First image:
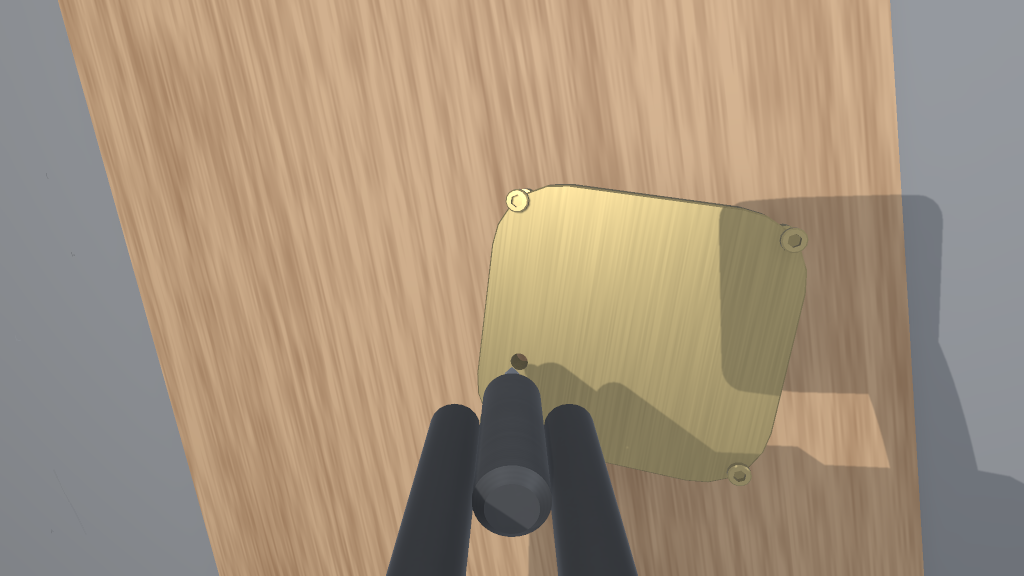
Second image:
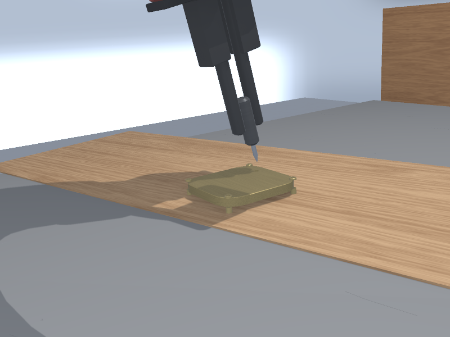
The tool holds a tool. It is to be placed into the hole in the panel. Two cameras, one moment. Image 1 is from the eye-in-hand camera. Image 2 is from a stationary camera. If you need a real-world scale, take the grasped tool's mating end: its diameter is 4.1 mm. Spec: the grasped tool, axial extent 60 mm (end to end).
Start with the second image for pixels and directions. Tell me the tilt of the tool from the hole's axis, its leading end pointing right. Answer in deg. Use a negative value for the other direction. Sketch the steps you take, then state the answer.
Leading end at (257, 161)
50 mm back along its center line: (244, 108)
If it were straight, that would be at (254, 105)
The difference has a component of 10.4 px left
At about 1.17 px/mm, that's 10.4 / 1.17 = 8.9 mm
Its rear end leans asin(8.9 / 50) = 10° that way, so its leading end points right
Answer: 10

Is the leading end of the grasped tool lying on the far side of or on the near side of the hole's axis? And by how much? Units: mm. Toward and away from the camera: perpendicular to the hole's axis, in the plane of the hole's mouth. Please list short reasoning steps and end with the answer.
The second image: leading end at (257, 161), hole at (256, 170)
The first image: leading end at (511, 368), hole at (519, 361)
Let g be the gap along the axis, d the offset away from the second image's camera, and s the offset to the right in the second image
s ≈ 0.9 mm
In the second image it looks 8.3 mm out along the axis: 0.96 g + 0.28 d = 8.3
In the first image it looks 2.4 mm out along the axis: 0.38 g + 0.9 d - 0.21 s = 2.4
Solving: g = 8.9 mm, d = -0.9 mm
Answer: near side, 0.9 mm

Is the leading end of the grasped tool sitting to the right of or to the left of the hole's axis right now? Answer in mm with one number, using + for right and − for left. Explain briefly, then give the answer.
Leading end at (257, 161), hole at (256, 170)
Gap along the axis ≈ 8.9 mm
Pushed straight in, it lands at (257, 171)
Its miss has a component of 1.0 px right
Scale that way ≈ 1.12 px/mm
Offset = 1.0 / 1.12 = 0.9 mm
Answer: 0.9

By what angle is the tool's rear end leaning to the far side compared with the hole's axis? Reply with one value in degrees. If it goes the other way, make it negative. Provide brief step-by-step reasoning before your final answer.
If it were straight, the tool would be seen about 75° from end-on
It's seen about 68° from end-on
Its rear end leans 75 - 68 = 7° to the near side, so its leading end points to the far side
Answer: -7
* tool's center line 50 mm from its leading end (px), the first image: (511, 475)
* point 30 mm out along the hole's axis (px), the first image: (490, 405)
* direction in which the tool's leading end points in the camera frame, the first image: [0.00, -0.24, 0.97]
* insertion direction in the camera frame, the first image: [0.22, -0.20, 0.95]
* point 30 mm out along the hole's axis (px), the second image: (255, 138)
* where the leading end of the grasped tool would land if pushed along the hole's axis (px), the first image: (519, 357)

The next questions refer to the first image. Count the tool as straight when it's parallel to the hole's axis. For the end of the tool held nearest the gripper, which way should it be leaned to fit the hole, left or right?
left

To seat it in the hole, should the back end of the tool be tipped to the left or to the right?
left
